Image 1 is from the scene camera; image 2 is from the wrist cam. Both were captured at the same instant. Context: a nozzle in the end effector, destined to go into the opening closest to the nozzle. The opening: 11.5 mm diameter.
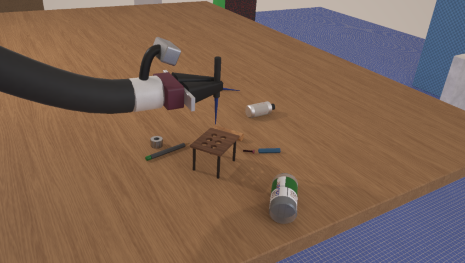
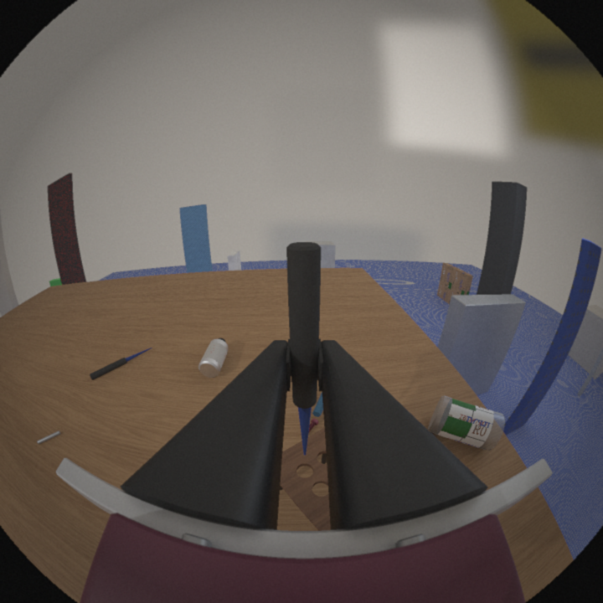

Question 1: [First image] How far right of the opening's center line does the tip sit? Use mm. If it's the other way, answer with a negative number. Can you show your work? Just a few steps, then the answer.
Tip at (215, 124), opening at (214, 135)
Gap along the axis ≈ 20.5 mm
Pushed straight in, it lands at (215, 134)
Its miss has a component of 1.0 px right
Scale that way ≈ 0.58 px/mm
Offset = 1.0 / 0.58 = 1.7 mm
Final answer: 1.7

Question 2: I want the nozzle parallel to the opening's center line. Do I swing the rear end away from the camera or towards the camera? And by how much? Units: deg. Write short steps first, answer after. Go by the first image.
If it were straight, the nozzle would be seen about 62° from end-on
It's seen about 62° from end-on
Its rear end leans 62 - 62 = 0°
Final answer: 0°

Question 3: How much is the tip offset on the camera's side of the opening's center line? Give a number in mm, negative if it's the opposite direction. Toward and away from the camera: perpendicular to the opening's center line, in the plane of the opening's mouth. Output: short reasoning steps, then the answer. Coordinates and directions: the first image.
The first image: tip at (215, 124), opening at (214, 135)
The second image: tip at (304, 454), opening at (304, 470)
Let g be the gap along the axis, d the offset away from the first image's camera, and s the offset to the right in the first image
s ≈ 1.7 mm
In the first image it looks 18.3 mm out along the axis: 0.87 g + 0.49 d = 18.3
In the second image it looks -0.1 mm across the axis (right is positive): -0.9 d + 0.44 s = -0.1
Solving: g = 20.5 mm, d = 0.9 mm
Final answer: -0.9
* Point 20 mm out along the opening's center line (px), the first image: (214, 124)
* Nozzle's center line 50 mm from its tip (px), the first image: (216, 97)
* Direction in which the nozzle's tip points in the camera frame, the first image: [-0.06, 0.88, 0.48]
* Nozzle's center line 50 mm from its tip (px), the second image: (304, 402)
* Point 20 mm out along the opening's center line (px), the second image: (304, 457)
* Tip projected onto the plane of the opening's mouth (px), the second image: (304, 468)
